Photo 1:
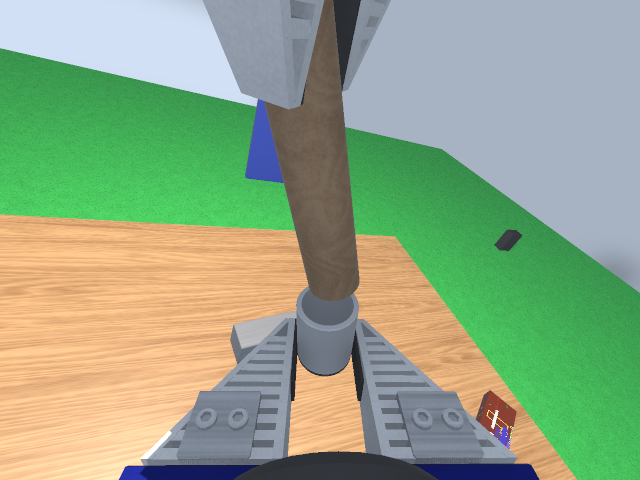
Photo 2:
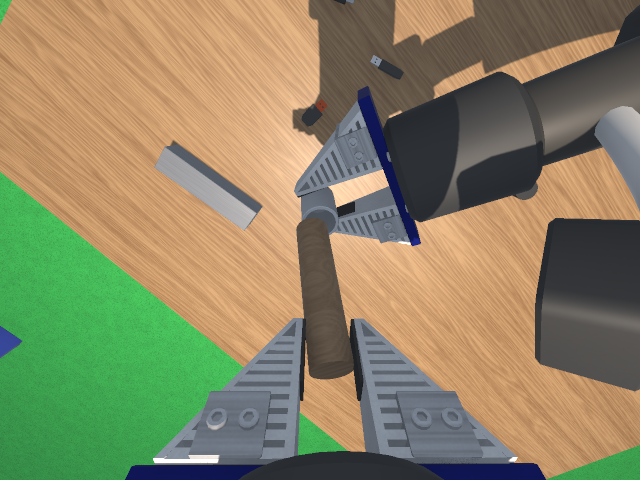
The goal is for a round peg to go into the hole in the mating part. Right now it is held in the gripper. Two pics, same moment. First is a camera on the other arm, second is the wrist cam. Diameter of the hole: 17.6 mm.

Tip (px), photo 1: (333, 281)
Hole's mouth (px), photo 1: (327, 303)
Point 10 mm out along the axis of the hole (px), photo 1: (329, 282)
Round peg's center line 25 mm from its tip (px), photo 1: (323, 219)
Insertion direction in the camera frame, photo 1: [-0.03, 0.79, 0.62]
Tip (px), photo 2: (311, 229)
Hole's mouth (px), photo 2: (320, 222)
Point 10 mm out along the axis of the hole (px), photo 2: (321, 232)
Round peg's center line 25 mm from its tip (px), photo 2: (316, 264)
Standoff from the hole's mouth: 6.1 mm
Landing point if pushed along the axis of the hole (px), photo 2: (311, 223)
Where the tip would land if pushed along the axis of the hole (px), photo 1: (332, 293)
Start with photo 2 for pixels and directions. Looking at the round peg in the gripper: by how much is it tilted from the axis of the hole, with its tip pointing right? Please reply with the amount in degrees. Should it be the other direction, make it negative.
-3
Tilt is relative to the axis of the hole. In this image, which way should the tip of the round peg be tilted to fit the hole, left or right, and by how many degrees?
Right, 3 degrees
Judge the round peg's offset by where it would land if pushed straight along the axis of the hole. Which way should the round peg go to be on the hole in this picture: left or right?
right
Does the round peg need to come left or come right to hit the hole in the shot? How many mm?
Right, 4.9 mm
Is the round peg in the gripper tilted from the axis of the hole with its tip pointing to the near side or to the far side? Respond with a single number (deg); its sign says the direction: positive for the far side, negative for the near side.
-10
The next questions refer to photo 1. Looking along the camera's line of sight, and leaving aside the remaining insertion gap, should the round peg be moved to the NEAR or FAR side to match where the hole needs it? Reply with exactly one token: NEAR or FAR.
NEAR
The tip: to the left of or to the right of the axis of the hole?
Right
